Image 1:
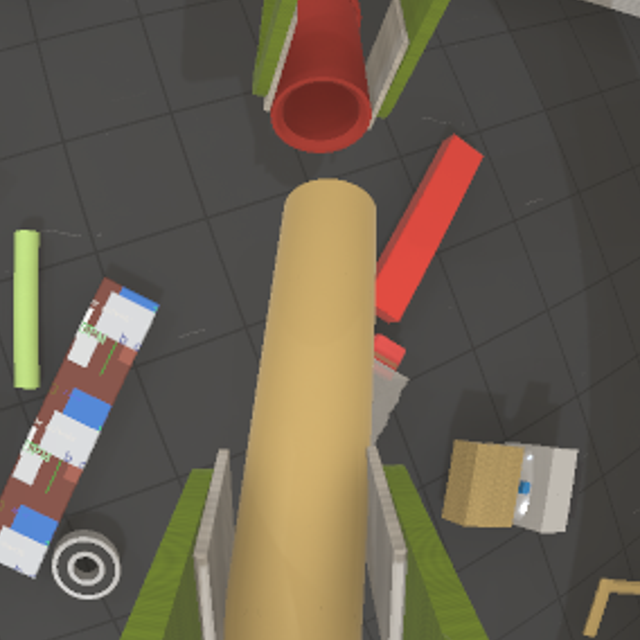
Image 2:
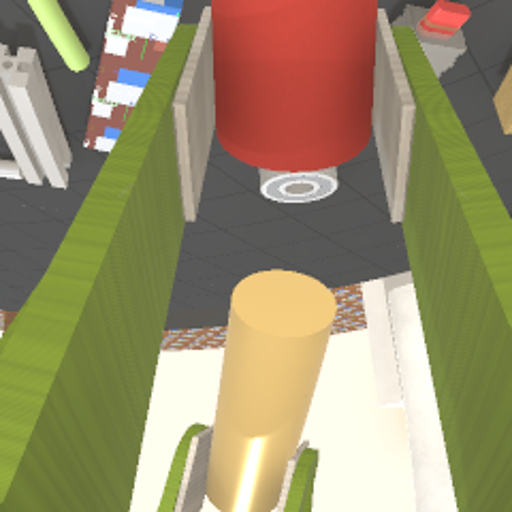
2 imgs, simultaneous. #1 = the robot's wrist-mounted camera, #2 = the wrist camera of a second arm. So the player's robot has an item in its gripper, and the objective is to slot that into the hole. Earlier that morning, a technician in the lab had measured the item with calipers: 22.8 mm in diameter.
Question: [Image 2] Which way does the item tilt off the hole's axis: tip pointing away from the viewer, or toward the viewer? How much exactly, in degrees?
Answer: away, 2 degrees
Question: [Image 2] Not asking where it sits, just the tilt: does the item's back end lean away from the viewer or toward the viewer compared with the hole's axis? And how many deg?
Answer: toward, 2 degrees
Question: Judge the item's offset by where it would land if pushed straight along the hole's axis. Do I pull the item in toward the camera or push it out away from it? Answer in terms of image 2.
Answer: Push it out away from the camera, 7.9 mm.
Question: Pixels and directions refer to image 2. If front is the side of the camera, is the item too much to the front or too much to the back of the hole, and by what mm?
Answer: Too much to the front, 7.9 mm.
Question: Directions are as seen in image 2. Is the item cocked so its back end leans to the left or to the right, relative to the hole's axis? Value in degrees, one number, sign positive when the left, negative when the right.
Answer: +7
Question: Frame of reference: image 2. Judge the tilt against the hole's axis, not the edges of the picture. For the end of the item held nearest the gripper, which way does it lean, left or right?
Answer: left
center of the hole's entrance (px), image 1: (321, 116)
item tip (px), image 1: (330, 213)
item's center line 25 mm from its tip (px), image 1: (323, 293)
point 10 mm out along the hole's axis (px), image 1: (322, 139)
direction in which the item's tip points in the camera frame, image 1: [0.08, -0.65, 0.75]
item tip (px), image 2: (284, 302)
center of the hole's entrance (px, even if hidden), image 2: (293, 128)
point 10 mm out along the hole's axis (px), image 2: (293, 167)
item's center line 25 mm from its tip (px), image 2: (271, 364)
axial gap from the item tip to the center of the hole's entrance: 45.0 mm
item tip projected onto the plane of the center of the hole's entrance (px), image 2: (283, 150)
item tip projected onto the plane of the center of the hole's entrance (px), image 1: (322, 95)
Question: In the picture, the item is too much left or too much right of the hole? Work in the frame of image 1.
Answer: Too much right
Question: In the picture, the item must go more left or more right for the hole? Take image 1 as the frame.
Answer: More left
